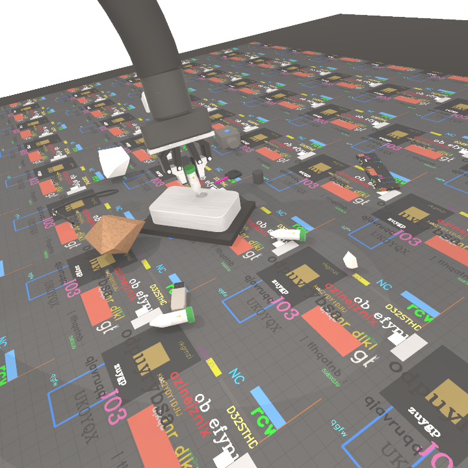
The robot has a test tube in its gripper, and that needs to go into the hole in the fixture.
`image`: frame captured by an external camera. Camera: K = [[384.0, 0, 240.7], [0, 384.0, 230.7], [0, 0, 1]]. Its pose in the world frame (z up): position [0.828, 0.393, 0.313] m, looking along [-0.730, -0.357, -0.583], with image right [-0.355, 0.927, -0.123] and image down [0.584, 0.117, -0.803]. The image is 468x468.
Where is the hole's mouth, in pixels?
(201, 194)
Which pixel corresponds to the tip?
(199, 194)
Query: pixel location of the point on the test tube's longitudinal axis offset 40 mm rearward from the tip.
(190, 171)
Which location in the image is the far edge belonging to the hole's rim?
(201, 191)
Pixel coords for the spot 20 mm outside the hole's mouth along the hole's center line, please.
(199, 182)
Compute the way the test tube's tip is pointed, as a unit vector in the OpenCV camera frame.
[0.25, 0.74, 0.63]
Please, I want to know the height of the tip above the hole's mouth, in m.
0.0017 m
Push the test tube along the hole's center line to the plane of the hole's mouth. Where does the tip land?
(199, 195)
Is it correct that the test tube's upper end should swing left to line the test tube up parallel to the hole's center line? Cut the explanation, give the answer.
No
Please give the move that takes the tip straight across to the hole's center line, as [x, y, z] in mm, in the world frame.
[-2.4, 2.9, 0.0]
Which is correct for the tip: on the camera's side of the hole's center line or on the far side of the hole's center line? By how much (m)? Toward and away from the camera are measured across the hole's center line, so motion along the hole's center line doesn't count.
Unclear from this view: probably between 0.0110 m to the camera's side and 0.0020 m to the far side. I'd look again from closer, or from another side.
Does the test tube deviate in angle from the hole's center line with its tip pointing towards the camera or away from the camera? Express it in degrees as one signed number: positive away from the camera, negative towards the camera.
3.1
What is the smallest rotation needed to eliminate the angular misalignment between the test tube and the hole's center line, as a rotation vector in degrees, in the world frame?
[-5, -7, 0]
